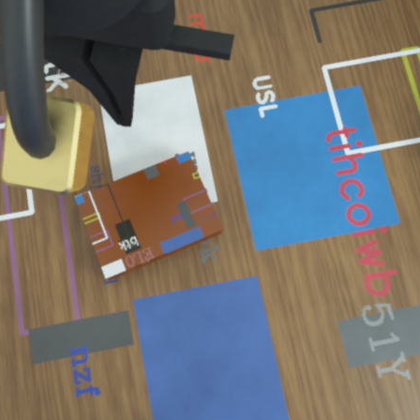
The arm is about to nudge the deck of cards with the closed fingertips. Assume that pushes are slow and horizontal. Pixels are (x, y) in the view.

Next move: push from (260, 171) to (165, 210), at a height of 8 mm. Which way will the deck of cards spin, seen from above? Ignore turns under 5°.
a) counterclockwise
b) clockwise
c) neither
c
